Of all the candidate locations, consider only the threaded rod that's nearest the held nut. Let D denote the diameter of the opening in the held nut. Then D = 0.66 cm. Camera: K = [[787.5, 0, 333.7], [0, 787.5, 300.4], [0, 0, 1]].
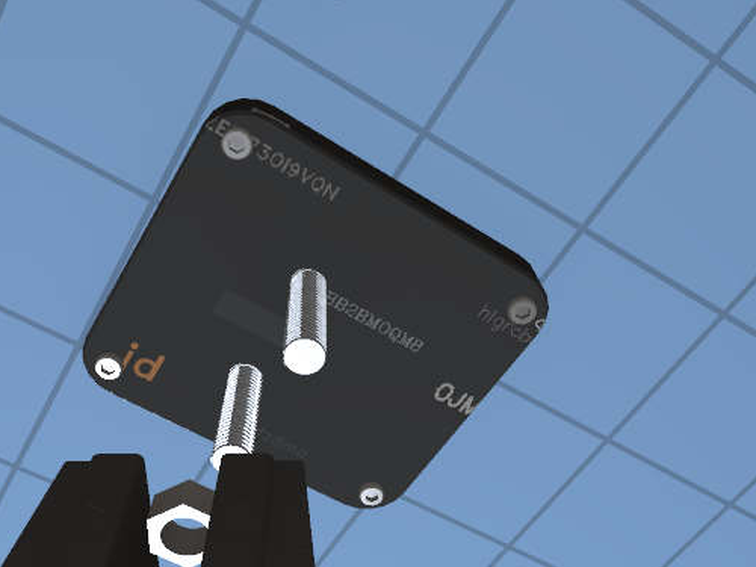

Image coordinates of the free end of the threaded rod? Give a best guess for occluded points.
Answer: (231, 461)

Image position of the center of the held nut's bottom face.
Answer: (191, 510)

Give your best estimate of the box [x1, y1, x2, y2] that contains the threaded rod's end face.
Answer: [211, 444, 251, 477]

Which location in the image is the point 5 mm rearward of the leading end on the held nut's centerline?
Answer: (185, 536)

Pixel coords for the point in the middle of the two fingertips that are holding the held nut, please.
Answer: (190, 522)

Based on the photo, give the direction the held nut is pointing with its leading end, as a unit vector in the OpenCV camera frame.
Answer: [-0.01, -0.45, 0.89]

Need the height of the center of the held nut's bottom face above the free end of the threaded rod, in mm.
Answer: 6.8 mm

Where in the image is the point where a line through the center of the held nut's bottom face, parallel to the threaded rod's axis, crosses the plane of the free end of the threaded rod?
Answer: (199, 477)

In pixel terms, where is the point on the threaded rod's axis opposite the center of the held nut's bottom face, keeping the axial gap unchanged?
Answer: (225, 493)

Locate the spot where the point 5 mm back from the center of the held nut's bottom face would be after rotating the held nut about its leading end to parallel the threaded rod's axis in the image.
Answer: (185, 536)

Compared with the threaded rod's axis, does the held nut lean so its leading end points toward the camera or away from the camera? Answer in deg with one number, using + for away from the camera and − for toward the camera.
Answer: 0

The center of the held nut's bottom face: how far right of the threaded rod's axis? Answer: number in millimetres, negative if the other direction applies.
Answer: -4.1

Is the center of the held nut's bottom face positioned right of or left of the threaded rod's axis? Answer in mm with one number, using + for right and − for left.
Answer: -4.1

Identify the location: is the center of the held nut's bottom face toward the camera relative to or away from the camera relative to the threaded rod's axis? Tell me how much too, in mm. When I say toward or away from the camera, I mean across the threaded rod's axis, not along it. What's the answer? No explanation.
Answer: away, 3.8 mm
